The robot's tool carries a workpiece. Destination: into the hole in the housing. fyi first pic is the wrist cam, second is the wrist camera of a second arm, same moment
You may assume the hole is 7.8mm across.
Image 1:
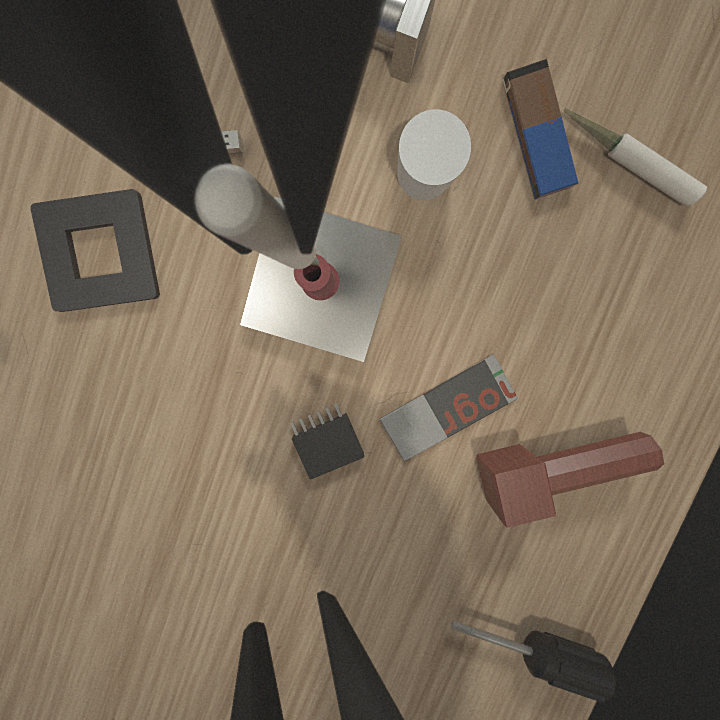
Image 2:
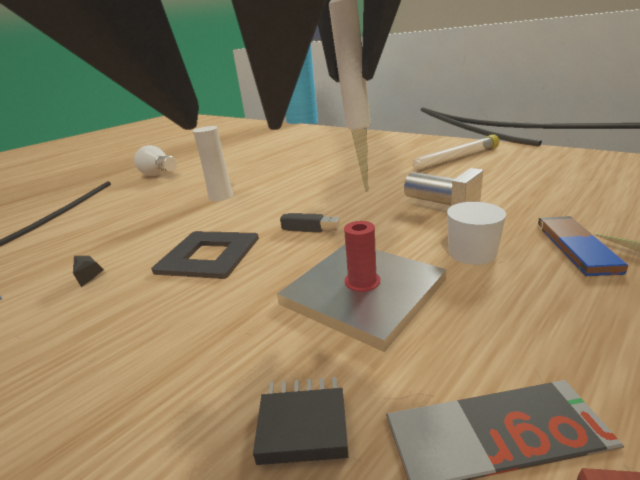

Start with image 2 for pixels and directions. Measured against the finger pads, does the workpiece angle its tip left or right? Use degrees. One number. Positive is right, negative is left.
3.9
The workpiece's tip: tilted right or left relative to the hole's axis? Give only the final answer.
Right
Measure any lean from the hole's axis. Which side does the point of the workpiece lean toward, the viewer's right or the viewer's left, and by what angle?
The viewer's right, 4.3°
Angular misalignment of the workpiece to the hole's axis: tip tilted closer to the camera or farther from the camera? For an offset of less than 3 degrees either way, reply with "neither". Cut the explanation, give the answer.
neither
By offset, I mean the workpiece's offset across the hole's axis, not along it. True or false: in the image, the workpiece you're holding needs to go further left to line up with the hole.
True
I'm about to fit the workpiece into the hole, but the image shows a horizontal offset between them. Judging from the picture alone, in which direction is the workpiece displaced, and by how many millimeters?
Right, 4.5 mm.
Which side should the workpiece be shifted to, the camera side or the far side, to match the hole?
The far side, 0.9 mm.
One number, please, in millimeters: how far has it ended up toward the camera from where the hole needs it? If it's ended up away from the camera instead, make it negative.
+0.9 mm
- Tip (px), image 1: (317, 263)
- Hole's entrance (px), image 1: (311, 272)
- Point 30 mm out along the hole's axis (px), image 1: (300, 260)
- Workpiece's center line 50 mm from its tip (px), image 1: (279, 236)
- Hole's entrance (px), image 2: (359, 227)
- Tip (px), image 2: (366, 191)
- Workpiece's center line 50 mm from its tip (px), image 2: (352, 79)
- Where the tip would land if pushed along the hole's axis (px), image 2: (368, 227)
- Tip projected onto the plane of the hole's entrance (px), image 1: (323, 271)
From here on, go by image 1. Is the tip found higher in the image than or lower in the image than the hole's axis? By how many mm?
Higher, 0.5 mm
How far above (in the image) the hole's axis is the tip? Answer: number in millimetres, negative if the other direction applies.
0.5
